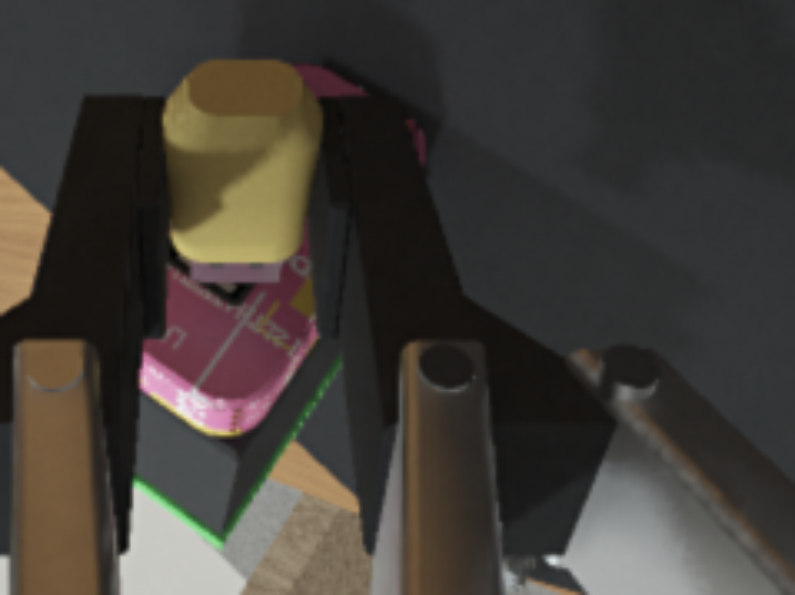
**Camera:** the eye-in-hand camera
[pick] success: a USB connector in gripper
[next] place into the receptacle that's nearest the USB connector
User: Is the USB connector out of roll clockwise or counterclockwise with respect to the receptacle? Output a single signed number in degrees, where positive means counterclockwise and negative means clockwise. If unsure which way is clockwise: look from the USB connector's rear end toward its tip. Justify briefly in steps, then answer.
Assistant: Across its tip, its midline runs from [191, 267] to [278, 267]
Matched to the receptacle, that would run from [199, 244] to [271, 290]
So it's rolled about 35° counterclockwise
So: 35

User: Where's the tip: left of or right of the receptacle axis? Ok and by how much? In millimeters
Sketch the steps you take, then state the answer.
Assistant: Tip at [235, 267], receptacle at [210, 265]
Gap along the axis ≈ 8.4 mm
Pushed straight in, it lands at [232, 289]
Its miss has a component of 24.6 px right
Scale that way ≈ 6.85 px/mm
Offset = 24.6 / 6.85 = 3.6 mm
So: right, 3.6 mm

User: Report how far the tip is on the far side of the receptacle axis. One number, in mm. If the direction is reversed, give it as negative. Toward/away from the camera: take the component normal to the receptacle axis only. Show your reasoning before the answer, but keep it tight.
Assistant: Tip at [235, 267], receptacle at [210, 265]
Gap along the axis ≈ 8.4 mm
Pushed straight in, it lands at [232, 289]
Its miss has a component of 22.1 px closer to the camera
Scale that way ≈ 6.38 px/mm
Offset = 22.1 / 6.38 = 3.5 mm
So: -3.5

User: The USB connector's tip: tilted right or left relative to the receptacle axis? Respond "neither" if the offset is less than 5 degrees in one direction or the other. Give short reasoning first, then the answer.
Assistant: Tip at [235, 267]
30 mm back along its center line: [240, 159]
If it were straight, that would be at [248, 165]
The difference has a component of 8.4 px left
At about 8.77 px/mm, that's 8.4 / 8.77 = 1.0 mm
Its rear end leans asin(1.0 / 30) = 2° that way, so its tip points right
So: neither

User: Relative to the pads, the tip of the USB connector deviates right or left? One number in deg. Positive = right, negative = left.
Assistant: 0

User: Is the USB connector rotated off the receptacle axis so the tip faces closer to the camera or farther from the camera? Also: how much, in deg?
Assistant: closer, 1 degree

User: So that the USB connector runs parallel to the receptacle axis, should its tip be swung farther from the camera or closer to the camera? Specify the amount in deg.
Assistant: farther, 1 degree
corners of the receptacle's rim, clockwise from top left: [185, 230], [254, 275], [235, 301], [166, 255]
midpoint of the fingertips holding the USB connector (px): [239, 164]
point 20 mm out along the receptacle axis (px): [214, 205]
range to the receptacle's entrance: 15.7 cm
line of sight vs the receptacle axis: 23 degrees
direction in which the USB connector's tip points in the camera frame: [-0.01, 0.52, 0.86]
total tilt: 2 degrees
